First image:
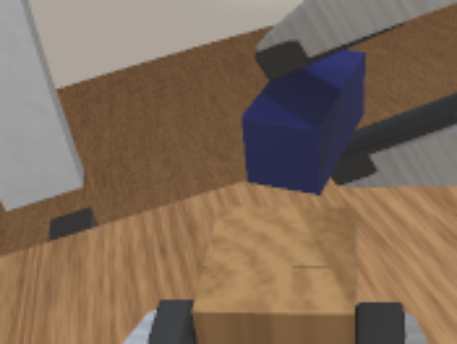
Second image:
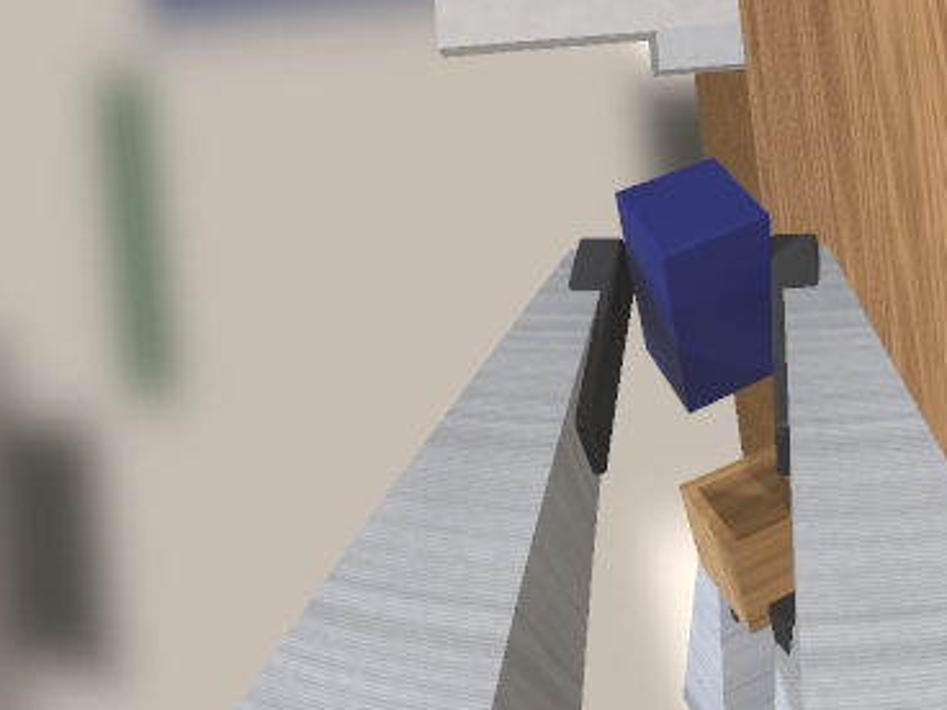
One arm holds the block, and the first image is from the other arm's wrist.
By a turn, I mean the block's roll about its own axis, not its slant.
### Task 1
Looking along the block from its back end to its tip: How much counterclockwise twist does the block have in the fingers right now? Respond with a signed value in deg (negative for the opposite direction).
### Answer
+31

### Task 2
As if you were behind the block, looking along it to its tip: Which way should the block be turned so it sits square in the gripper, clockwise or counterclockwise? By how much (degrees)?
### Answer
Clockwise, 31°
